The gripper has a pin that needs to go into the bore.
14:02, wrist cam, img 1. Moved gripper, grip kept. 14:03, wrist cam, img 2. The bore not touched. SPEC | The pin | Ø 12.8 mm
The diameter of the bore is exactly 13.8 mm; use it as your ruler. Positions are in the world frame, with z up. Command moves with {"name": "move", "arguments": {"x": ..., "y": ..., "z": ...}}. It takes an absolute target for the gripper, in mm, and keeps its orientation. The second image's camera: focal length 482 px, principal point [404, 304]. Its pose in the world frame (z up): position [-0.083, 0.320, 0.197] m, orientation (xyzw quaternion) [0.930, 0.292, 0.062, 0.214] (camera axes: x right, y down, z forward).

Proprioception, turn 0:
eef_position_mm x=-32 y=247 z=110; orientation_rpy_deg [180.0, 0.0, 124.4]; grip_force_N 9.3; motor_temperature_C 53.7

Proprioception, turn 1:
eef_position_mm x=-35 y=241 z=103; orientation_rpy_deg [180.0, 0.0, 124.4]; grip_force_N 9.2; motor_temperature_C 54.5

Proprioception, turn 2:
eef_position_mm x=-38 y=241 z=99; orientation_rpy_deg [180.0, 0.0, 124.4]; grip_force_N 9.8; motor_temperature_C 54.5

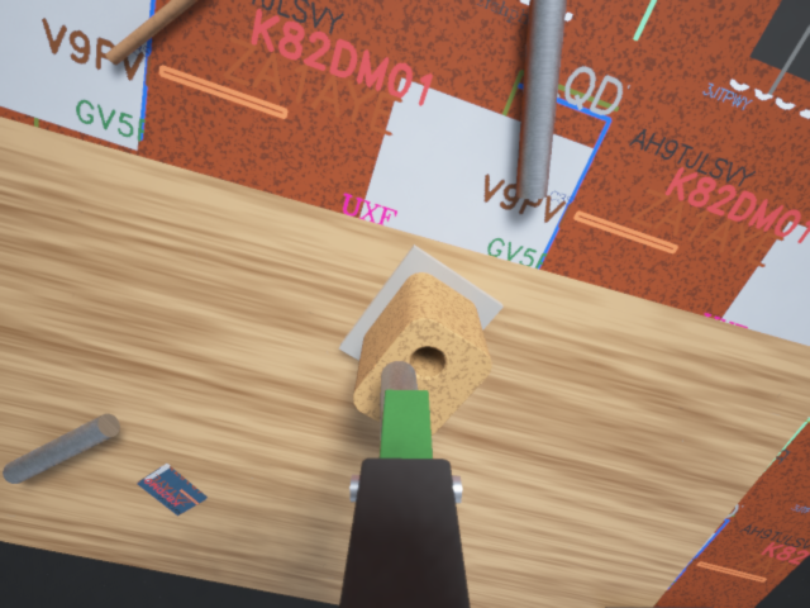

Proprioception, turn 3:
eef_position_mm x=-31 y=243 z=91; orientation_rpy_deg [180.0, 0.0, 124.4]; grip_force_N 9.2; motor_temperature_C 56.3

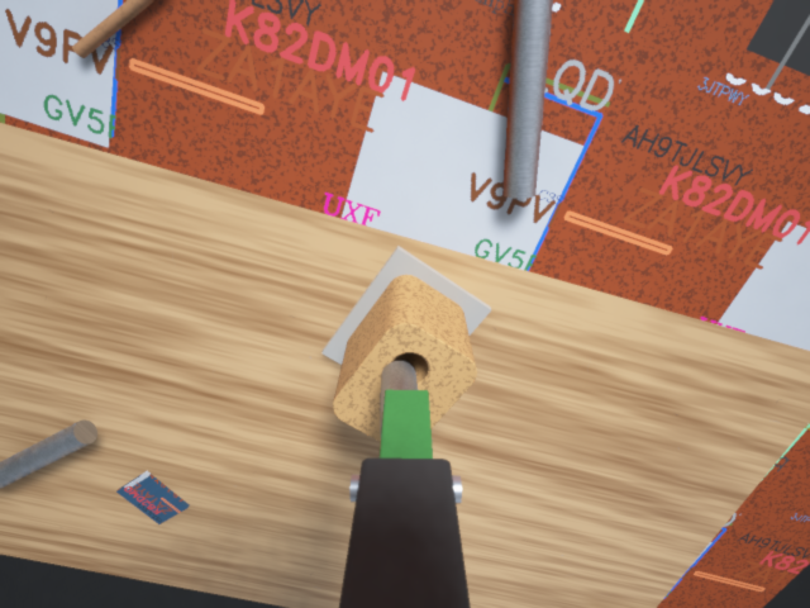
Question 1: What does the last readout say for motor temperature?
56.3 C
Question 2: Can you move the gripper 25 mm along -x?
{"name": "move", "arguments": {"x": -56, "y": 243, "z": 91}}
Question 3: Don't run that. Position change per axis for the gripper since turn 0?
x=1 y=-4 z=-19
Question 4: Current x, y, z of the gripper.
x=-31 y=243 z=91
